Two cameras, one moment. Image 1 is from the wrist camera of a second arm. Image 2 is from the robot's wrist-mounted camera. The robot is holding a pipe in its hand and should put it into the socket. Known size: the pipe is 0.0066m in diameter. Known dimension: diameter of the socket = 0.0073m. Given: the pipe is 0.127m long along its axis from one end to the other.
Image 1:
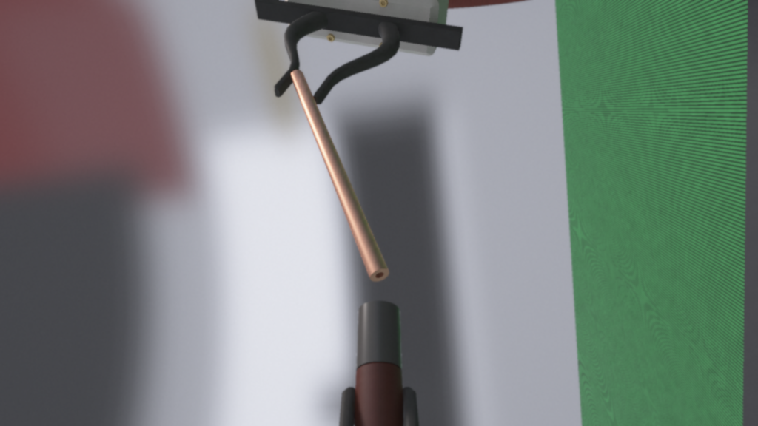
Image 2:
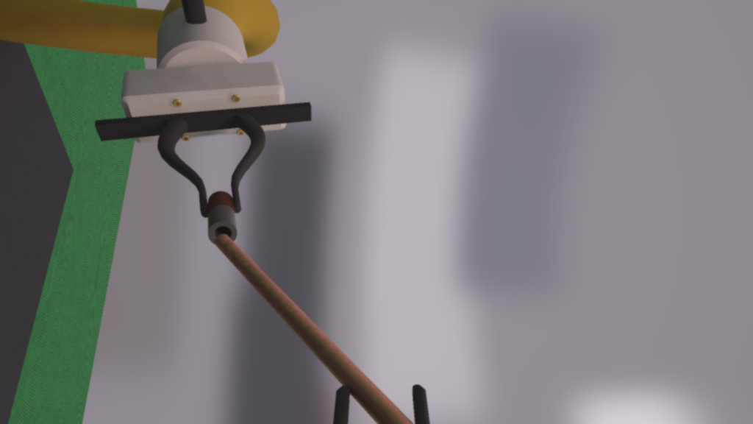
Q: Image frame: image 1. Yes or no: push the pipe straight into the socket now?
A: No. Tilt the pipe's rear end 19° to the right, pivoting on its leading end. Shift the pipe 2.6 mm further from the camera. Then push it straight in.
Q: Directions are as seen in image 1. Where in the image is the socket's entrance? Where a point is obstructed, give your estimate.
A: (379, 311)
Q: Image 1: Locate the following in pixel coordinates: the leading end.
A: (379, 275)
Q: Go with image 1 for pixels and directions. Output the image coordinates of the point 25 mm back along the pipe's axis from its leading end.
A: (357, 220)
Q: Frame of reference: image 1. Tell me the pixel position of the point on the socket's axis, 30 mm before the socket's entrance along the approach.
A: (379, 237)
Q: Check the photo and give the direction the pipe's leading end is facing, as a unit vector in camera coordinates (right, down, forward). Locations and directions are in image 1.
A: [0.32, 0.70, -0.64]
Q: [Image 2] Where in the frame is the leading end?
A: (222, 240)
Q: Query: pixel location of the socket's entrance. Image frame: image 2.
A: (222, 233)
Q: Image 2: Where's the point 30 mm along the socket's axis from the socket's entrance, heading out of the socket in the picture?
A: (224, 266)
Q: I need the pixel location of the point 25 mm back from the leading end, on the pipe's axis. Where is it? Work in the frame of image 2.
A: (244, 264)
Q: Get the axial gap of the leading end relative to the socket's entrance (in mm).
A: 12.0
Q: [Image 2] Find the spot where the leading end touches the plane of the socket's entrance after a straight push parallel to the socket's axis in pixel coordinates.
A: (221, 228)
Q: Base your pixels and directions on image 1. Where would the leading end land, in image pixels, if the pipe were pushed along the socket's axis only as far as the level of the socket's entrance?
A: (379, 307)
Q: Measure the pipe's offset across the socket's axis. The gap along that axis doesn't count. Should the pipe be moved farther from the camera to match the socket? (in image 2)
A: Yes
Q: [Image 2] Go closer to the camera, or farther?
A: Farther.
